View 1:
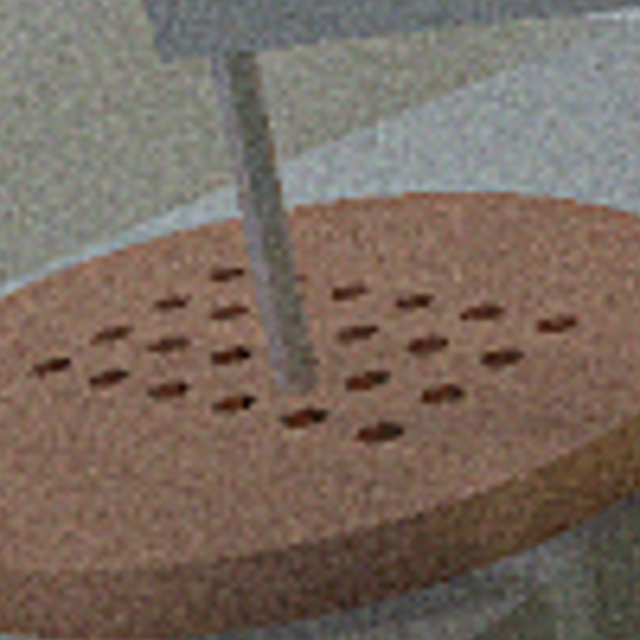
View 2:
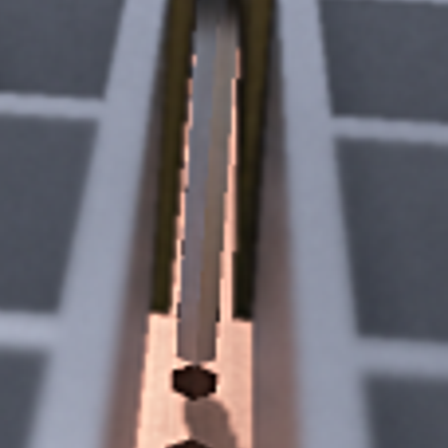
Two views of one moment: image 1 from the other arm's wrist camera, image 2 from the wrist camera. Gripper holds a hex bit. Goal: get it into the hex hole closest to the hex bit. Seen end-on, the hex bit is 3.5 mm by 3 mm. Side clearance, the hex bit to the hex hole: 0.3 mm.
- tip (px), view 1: (298, 387)
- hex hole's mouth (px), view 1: (304, 418)
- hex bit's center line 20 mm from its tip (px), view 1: (248, 138)
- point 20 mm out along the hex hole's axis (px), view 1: (255, 171)
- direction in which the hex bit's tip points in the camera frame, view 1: [0.12, 0.86, 0.50]
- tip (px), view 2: (195, 352)
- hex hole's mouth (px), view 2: (194, 381)
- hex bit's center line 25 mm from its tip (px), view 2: (214, 62)
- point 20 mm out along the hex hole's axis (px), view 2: (208, 154)
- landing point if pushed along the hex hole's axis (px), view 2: (194, 381)
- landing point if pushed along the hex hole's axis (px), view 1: (304, 418)
